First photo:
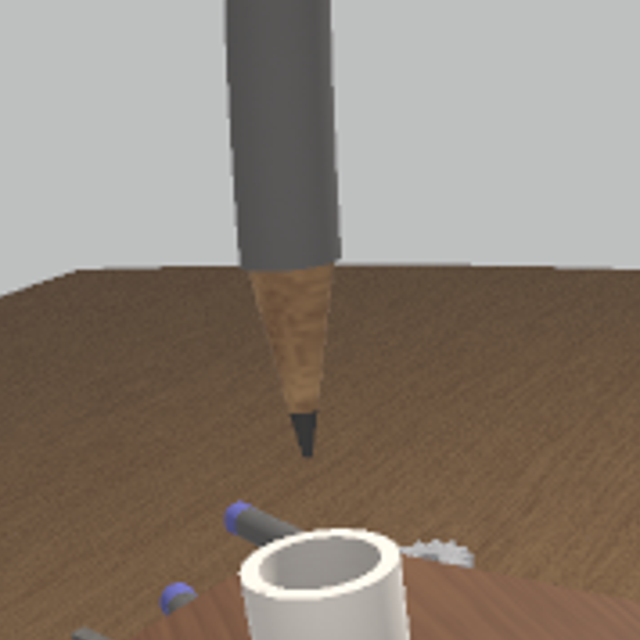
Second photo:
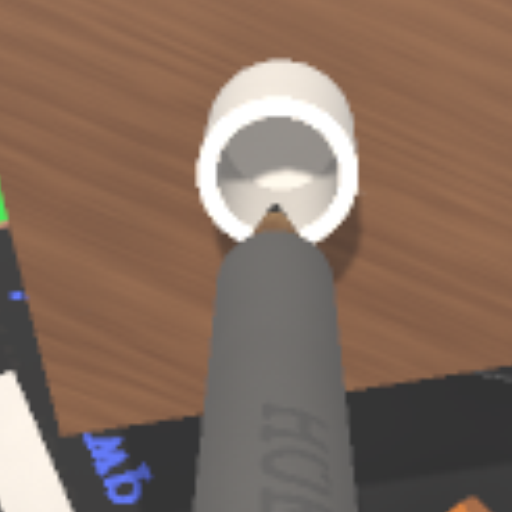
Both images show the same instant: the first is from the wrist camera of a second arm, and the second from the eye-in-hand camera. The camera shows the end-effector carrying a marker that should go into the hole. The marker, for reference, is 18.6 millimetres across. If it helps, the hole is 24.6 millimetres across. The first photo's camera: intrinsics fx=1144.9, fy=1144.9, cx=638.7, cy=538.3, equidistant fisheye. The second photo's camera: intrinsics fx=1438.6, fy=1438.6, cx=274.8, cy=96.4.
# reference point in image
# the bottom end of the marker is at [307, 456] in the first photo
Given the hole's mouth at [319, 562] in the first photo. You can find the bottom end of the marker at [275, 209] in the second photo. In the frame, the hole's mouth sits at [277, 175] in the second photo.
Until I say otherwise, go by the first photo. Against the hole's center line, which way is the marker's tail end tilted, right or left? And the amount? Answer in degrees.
1° right

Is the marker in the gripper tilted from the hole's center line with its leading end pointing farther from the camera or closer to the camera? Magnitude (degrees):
1° farther
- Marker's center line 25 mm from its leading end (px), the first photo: [295, 327]
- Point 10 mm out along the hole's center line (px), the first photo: [312, 514]
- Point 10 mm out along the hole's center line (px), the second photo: [276, 191]
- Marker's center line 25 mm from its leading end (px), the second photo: [275, 257]
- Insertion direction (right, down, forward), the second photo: [0.02, -0.26, 0.97]
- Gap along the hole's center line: 21.8 mm
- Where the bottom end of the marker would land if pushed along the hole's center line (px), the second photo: [277, 172]
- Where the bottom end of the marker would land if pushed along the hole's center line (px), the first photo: [322, 560]

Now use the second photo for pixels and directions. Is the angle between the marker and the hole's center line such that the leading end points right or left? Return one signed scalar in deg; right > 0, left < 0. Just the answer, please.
-1
